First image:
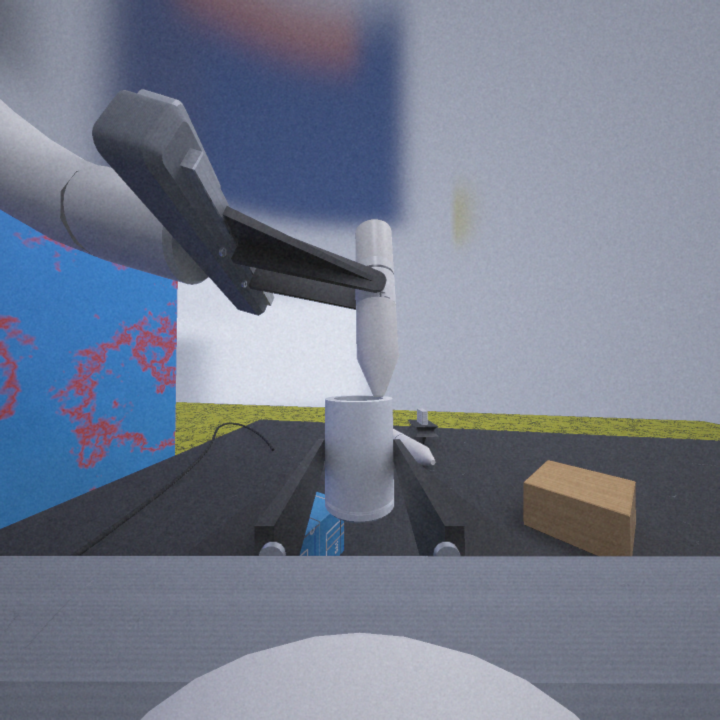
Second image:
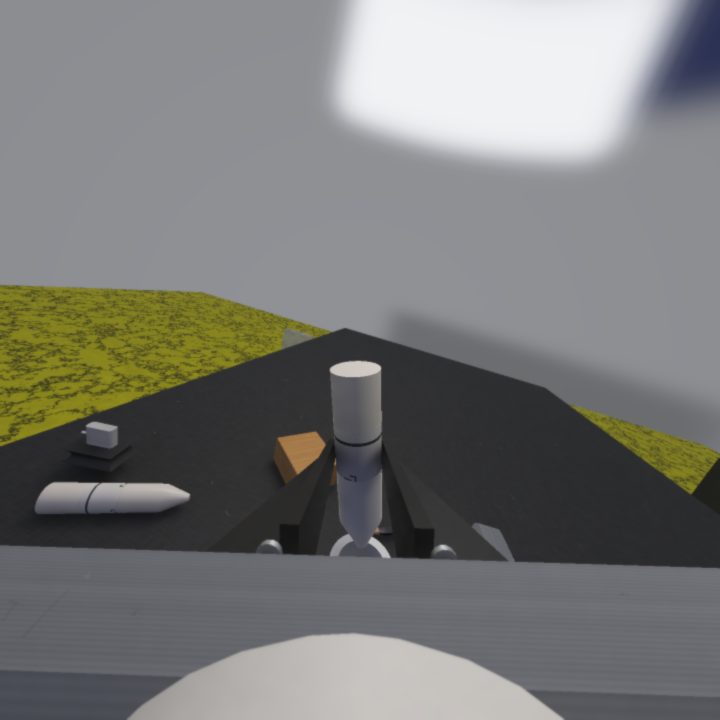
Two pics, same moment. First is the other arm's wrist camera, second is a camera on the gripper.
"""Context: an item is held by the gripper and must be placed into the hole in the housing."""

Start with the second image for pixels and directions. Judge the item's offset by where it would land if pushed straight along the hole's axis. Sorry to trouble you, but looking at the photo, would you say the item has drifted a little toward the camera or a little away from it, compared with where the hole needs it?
away
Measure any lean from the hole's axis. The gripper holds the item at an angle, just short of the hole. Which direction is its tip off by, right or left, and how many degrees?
Right, 13 degrees
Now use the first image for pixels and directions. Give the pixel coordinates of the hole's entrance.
(358, 398)
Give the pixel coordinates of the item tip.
(378, 396)
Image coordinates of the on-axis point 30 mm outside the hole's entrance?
(358, 343)
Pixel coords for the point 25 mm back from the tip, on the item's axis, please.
(377, 353)
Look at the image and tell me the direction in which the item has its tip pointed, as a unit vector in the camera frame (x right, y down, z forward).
[0.01, 0.96, -0.29]
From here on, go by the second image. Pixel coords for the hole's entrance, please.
(361, 564)
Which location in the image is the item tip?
(361, 543)
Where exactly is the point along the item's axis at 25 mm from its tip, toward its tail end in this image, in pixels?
(360, 509)
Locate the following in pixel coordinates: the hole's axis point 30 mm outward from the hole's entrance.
(373, 523)
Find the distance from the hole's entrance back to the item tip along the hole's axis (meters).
0.0008
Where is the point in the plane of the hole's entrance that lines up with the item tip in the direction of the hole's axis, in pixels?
(361, 544)
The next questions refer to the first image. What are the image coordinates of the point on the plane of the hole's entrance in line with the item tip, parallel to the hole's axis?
(378, 397)
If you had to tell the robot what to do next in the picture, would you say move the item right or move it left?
I'd say move it left.
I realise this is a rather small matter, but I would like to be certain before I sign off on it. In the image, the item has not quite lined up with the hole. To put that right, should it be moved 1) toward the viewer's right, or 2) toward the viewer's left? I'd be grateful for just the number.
2
